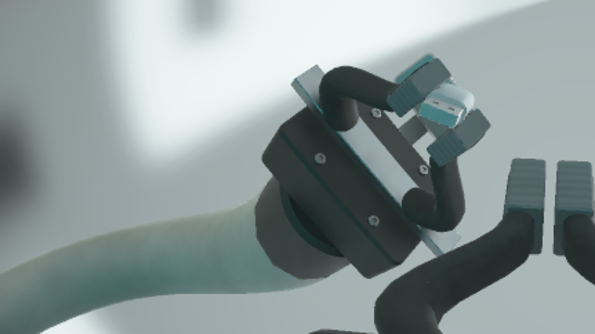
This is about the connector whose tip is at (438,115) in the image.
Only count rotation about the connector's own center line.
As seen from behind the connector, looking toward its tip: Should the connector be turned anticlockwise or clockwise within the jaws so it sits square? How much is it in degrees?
anticlockwise, 30°
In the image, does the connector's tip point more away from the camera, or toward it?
toward
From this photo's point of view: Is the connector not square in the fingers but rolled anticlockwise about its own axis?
yes
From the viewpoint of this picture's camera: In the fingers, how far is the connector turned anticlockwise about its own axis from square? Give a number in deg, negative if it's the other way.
30
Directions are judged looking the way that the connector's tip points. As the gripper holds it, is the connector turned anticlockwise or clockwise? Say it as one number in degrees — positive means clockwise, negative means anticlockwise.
30
